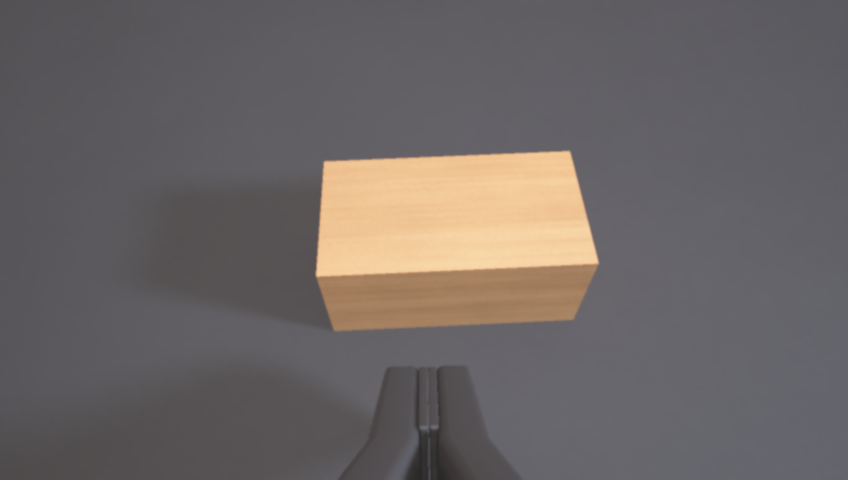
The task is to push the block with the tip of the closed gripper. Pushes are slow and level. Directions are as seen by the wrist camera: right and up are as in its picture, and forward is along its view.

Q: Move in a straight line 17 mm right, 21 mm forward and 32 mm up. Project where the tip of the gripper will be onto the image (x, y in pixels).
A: (496, 252)

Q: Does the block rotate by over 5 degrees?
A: Yes
